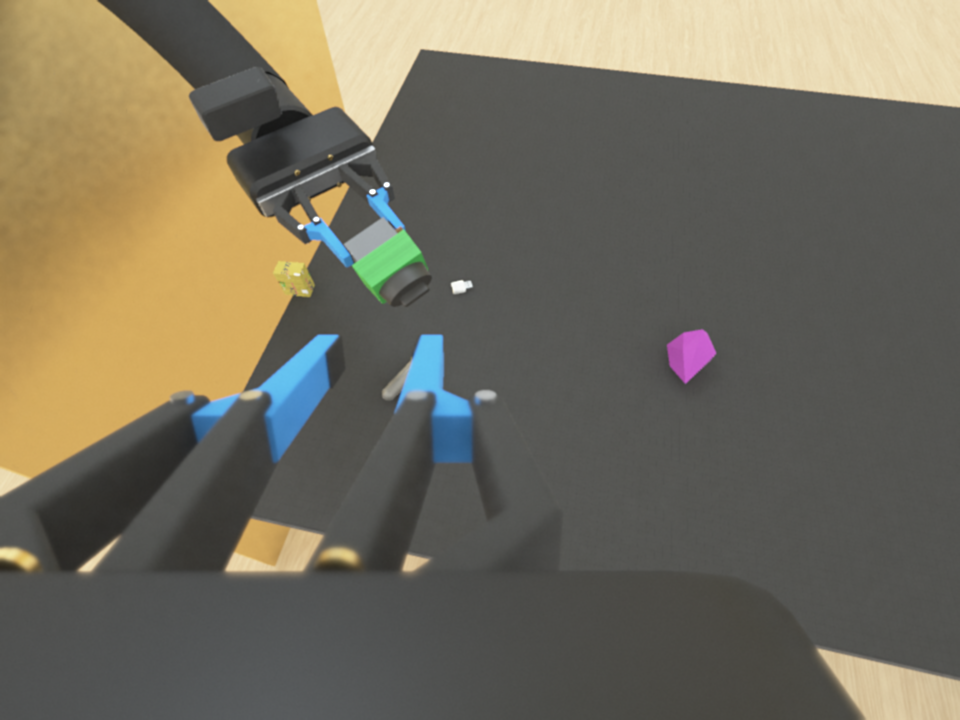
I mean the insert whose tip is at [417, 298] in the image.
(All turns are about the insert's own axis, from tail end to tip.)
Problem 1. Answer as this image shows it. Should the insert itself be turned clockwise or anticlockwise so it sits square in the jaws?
clockwise

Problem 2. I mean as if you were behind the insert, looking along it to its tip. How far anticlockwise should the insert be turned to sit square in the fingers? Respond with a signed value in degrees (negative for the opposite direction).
10
